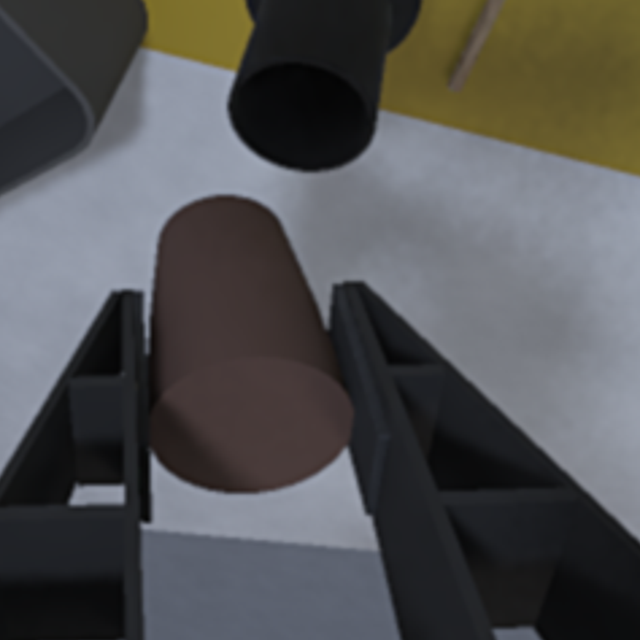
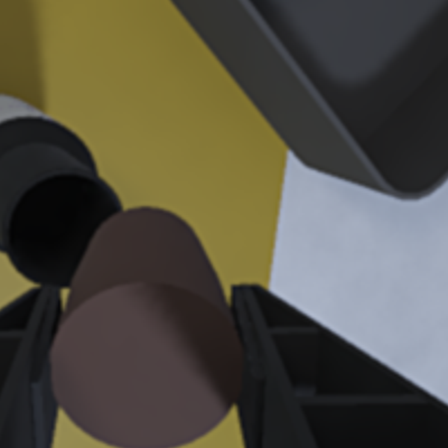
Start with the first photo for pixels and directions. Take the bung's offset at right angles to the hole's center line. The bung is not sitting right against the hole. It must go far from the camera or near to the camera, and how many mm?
Near to the camera, by 3 mm.
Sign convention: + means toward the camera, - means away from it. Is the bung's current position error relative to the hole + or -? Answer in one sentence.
The error is -.
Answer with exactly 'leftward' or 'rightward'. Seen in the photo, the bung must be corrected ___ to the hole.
rightward
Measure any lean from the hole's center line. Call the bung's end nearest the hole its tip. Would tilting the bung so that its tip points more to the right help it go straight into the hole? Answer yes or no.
yes
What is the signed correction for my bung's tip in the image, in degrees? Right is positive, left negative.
17°
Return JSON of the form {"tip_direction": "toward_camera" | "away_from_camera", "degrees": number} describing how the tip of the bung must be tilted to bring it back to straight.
{"tip_direction": "toward_camera", "degrees": 9}
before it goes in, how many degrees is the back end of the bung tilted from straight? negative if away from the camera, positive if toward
+9°
